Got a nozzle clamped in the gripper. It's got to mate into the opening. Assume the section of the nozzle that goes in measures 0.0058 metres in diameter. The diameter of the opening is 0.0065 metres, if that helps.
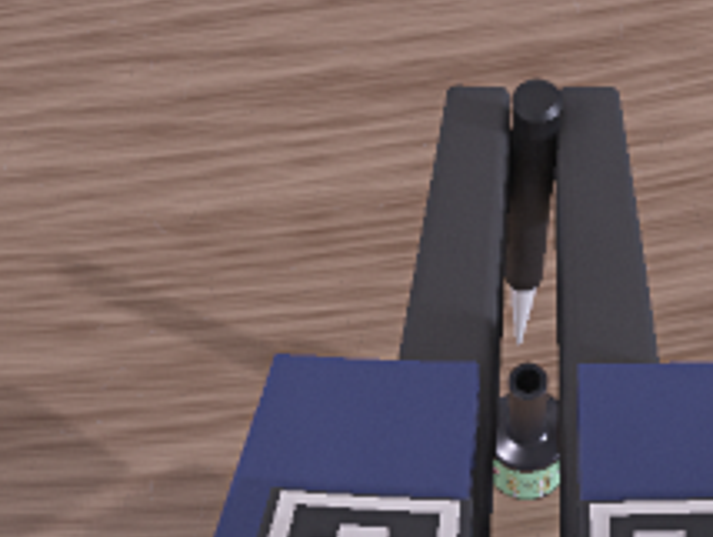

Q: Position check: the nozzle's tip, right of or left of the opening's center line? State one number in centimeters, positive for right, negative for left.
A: -0.2
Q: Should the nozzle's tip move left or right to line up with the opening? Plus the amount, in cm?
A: Right, 0.2 cm
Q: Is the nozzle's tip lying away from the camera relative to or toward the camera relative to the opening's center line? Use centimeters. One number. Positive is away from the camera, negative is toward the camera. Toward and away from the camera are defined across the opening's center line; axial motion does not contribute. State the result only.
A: 0.4
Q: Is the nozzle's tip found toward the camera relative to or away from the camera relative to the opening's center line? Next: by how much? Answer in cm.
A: Away, 0.4 cm
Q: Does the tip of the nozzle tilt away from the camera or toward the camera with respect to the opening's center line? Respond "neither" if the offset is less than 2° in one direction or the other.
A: neither
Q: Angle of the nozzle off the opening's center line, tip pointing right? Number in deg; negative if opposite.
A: -2
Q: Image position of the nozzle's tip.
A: x=518, y=342
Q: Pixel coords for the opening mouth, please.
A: x=528, y=380
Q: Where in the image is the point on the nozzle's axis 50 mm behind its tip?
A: x=525, y=258
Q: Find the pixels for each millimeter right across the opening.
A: 4.2
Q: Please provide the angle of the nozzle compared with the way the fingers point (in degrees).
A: 56°
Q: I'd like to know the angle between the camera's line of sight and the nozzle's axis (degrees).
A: 19°
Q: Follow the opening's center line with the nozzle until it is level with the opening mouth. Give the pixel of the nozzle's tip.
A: x=518, y=367
